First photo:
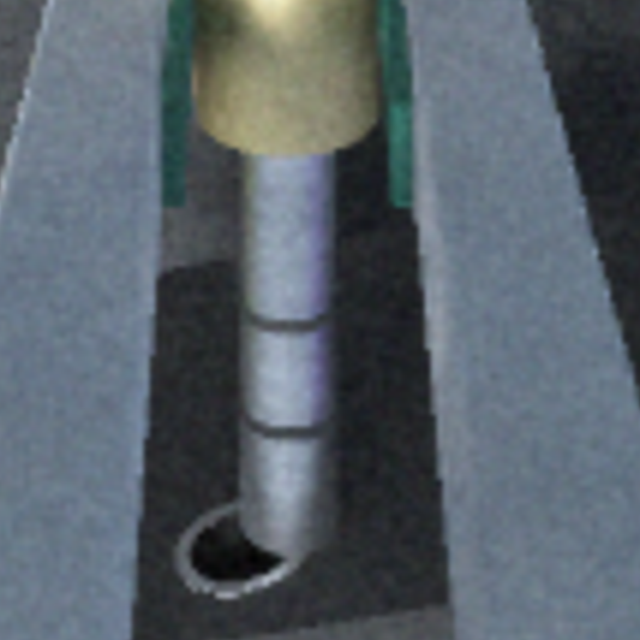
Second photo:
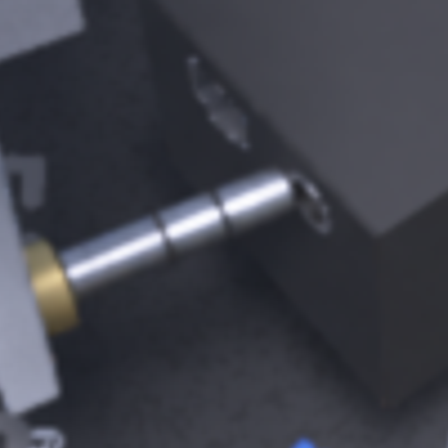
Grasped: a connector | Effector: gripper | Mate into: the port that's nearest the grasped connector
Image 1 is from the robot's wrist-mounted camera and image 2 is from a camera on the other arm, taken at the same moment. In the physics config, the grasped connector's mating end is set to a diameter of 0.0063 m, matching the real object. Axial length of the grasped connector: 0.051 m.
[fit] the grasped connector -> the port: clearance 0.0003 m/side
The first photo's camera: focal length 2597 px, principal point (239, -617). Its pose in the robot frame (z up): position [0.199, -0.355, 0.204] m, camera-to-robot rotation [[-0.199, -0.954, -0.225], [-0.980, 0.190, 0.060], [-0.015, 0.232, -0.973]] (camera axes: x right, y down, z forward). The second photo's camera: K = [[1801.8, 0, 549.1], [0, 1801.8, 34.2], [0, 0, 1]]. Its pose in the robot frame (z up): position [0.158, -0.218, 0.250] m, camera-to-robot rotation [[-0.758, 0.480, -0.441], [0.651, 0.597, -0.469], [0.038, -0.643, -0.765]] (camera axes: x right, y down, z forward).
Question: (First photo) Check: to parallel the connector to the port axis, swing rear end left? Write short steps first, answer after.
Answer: Tip at (291, 532)
30 mm back along its center line: (287, 108)
If it were straight, that would be at (195, 112)
The difference has a component of 90.8 px right
At about 16.62 px/mm, that's 90.8 / 16.62 = 5.5 mm
Its rear end leans asin(5.5 / 30) = 11° that way, so its tip points left
So: yes
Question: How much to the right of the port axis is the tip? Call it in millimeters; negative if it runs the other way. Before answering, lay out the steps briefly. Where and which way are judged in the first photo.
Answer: Tip at (291, 532), port at (243, 545)
Gap along the axis ≈ 0.6 mm
Pushed straight in, it lands at (293, 540)
Its miss has a component of 50.4 px right
Scale that way ≈ 15.91 px/mm
Offset = 50.4 / 15.91 = 3.2 mm
So: 3.2
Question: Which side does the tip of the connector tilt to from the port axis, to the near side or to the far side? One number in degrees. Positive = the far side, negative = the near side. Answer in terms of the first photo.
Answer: 3
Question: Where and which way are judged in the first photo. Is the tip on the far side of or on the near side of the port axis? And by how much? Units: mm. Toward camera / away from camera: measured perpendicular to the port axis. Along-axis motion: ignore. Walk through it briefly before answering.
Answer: The first photo: tip at (291, 532), port at (243, 545)
The second photo: tip at (289, 186), port at (308, 201)
Let g be the gap along the axis, d the offset away from the first photo's camera, and s the offset to the right in the first photo
s ≈ 3.2 mm
In the first photo it looks 0.0 mm out along the axis: 0.8 g + 0.6 d - 0.01 s = 0.0
In the second photo it looks -2.9 mm across the axis (down is positive): 0.64 d - 0.77 s = -2.9
Solving: g = 0.6 mm, d = -0.7 mm
So: 0.7 mm to the near side
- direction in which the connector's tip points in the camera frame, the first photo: [0.01, 0.97, 0.25]
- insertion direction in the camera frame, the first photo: [0.20, 0.95, 0.22]
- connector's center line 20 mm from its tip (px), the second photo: (139, 248)
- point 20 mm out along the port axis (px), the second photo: (173, 288)
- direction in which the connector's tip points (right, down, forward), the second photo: [0.87, -0.35, 0.36]
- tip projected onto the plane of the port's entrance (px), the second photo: (293, 184)
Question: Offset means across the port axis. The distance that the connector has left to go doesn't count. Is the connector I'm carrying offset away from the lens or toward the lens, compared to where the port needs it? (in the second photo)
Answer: It's offset away from the lens.
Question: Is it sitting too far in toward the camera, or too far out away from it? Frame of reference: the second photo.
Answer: Too far out away from it
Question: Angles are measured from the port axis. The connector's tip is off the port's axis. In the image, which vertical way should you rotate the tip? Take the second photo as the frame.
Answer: Up
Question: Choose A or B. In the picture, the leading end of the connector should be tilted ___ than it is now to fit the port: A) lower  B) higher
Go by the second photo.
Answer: B
